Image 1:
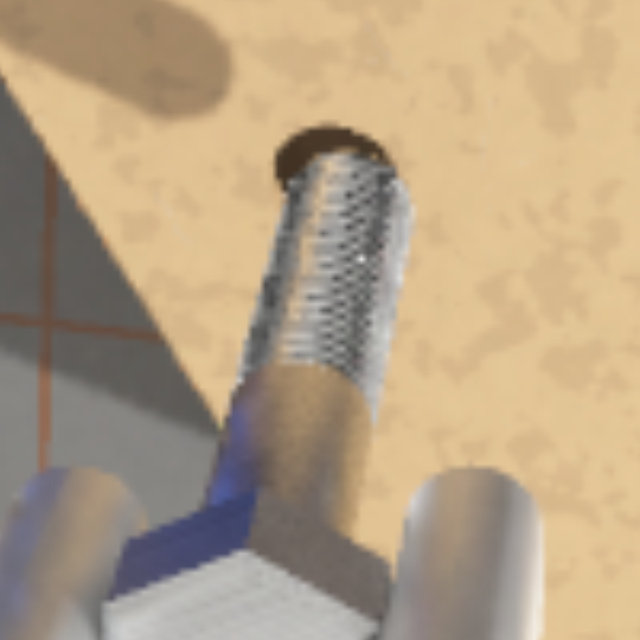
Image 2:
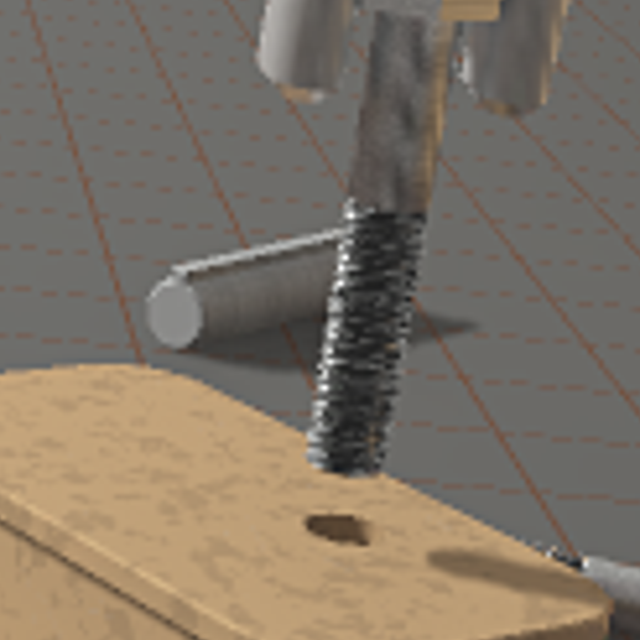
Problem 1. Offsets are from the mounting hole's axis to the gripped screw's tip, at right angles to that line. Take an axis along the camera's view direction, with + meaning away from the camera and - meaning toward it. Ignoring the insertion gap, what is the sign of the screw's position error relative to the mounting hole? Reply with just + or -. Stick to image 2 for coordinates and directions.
-
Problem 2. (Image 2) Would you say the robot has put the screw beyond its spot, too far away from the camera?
No
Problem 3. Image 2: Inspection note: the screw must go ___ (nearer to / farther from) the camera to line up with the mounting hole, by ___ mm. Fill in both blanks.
Farther from, 2.6 mm
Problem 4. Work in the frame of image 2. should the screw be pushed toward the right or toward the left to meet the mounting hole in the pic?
toward the right
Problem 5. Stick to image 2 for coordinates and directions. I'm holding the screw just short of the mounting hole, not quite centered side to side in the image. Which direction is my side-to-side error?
Leftward.
